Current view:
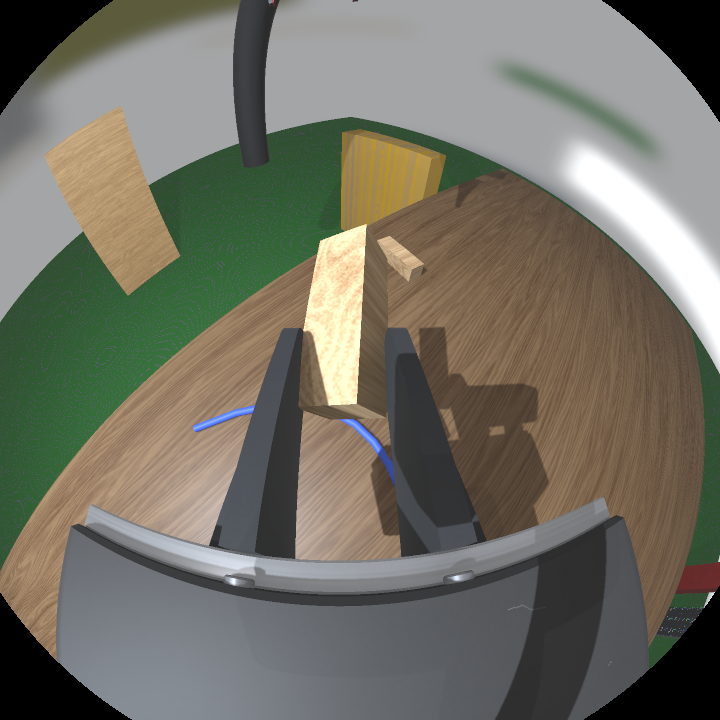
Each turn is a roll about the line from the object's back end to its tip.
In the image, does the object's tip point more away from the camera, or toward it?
Away
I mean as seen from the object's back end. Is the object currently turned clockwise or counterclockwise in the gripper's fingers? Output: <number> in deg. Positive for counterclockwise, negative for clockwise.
29
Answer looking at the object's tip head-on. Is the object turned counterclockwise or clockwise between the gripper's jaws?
Clockwise
